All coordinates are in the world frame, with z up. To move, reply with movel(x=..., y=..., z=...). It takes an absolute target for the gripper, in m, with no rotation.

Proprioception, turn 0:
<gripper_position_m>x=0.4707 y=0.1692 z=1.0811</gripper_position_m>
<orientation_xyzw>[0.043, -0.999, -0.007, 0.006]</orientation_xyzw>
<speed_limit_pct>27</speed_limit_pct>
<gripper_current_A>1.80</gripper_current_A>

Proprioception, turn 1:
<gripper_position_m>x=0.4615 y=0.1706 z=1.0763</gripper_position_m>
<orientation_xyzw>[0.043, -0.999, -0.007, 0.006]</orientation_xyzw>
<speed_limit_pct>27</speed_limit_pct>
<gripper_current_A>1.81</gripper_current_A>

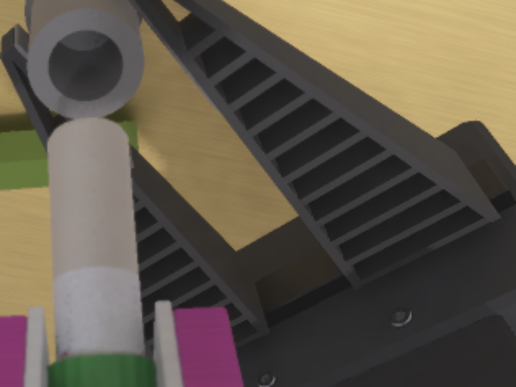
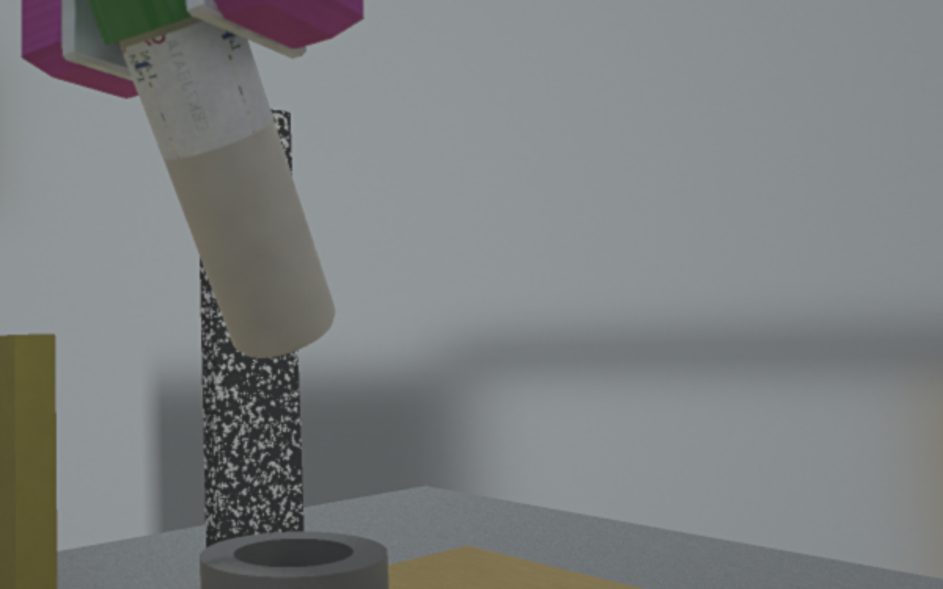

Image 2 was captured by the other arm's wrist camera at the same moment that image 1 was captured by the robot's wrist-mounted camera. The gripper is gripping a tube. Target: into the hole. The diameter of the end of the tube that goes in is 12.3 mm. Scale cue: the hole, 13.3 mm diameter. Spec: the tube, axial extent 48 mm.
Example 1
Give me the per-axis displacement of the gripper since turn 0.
x=-0.0092 y=0.0014 z=-0.0048
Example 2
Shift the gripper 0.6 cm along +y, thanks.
movel(x=0.4615, y=0.1766, z=1.0763)
